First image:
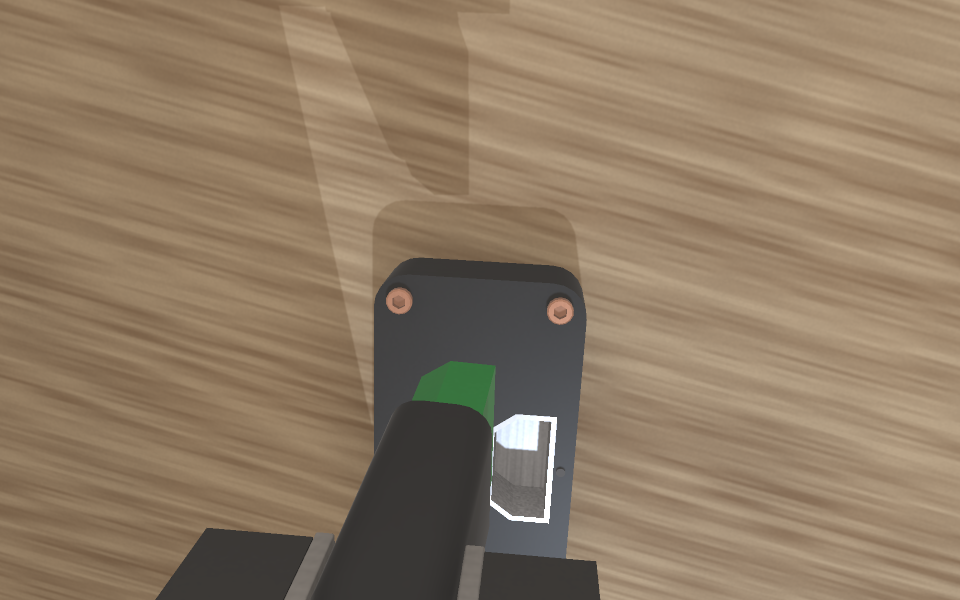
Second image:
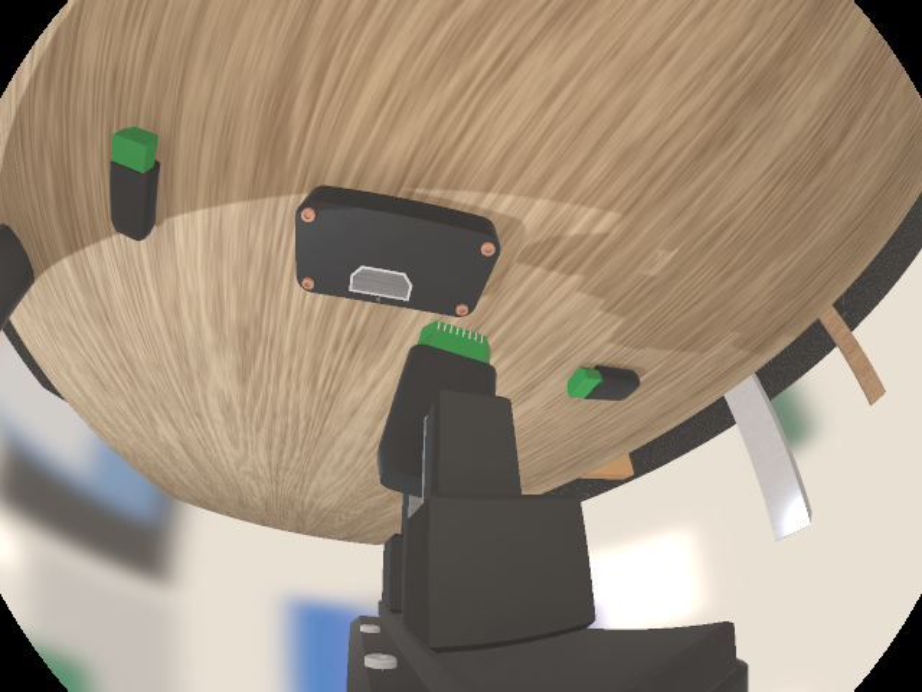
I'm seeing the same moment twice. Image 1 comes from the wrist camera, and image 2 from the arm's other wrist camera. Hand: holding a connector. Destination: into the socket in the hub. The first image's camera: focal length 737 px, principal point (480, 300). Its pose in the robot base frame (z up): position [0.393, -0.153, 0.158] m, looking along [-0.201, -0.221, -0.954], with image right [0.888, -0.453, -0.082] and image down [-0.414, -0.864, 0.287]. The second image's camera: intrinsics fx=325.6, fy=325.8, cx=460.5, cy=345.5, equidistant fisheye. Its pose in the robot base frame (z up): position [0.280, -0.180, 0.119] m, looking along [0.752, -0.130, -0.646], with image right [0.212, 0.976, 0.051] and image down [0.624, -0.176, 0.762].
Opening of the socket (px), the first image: (520, 468)
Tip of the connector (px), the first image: (458, 421)
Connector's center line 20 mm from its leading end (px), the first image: (431, 508)
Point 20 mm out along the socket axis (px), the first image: (516, 521)
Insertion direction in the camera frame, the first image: [0.08, -0.29, 0.95]
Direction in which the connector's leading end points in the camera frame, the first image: [0.16, -0.46, 0.87]
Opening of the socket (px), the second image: (381, 283)
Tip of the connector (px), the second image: (455, 340)
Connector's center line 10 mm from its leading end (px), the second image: (451, 362)
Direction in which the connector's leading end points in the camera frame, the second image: [0.11, -0.67, 0.73]
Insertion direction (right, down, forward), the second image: [-0.05, -0.76, 0.65]
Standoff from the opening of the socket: 34.7 mm
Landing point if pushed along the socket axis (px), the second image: (452, 275)
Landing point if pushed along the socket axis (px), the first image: (476, 347)
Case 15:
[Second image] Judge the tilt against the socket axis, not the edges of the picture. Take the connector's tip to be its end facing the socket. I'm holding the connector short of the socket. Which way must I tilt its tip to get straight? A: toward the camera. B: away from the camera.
A
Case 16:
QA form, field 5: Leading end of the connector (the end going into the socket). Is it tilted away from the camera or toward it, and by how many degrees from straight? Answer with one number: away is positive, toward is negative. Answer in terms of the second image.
6°
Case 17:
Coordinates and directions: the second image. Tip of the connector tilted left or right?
Right
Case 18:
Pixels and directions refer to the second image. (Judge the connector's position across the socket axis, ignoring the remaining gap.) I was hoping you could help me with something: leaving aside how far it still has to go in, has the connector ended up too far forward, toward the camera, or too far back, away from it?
forward
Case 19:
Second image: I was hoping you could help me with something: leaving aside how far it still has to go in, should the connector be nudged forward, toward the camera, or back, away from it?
back
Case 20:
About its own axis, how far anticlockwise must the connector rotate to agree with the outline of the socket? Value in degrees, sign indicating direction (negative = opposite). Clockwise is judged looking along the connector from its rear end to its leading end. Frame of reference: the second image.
0
